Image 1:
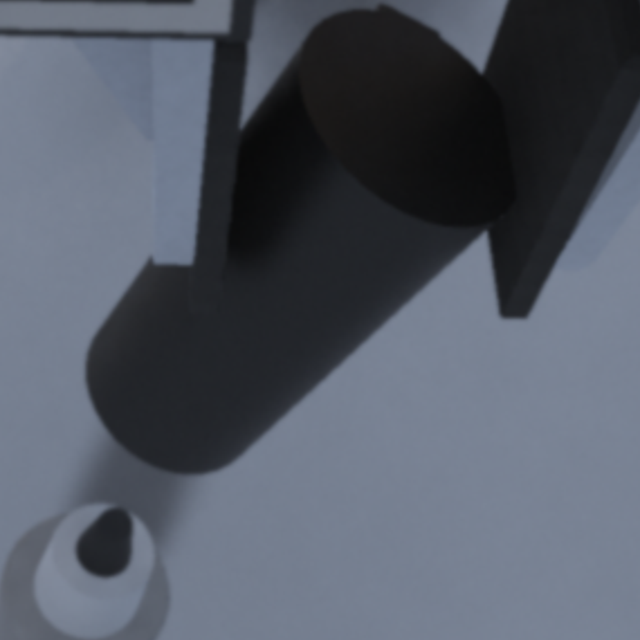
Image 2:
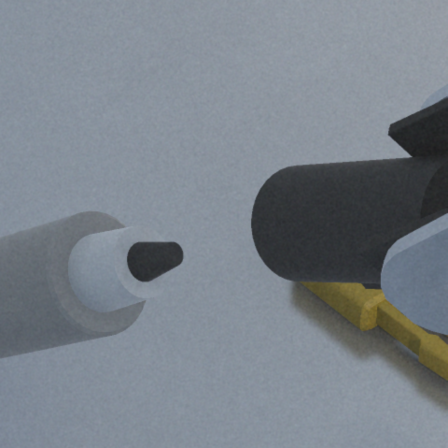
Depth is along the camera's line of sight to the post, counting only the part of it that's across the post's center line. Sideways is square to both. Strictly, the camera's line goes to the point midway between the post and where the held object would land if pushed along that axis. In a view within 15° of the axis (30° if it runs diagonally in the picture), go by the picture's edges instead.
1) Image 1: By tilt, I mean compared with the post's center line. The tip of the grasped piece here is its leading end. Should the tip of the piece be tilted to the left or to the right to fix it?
The tip should be tilted to the right.

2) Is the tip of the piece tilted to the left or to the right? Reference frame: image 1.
The tip is tilted to the left.

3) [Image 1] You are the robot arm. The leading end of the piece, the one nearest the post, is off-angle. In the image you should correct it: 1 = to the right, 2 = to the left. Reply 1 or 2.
1
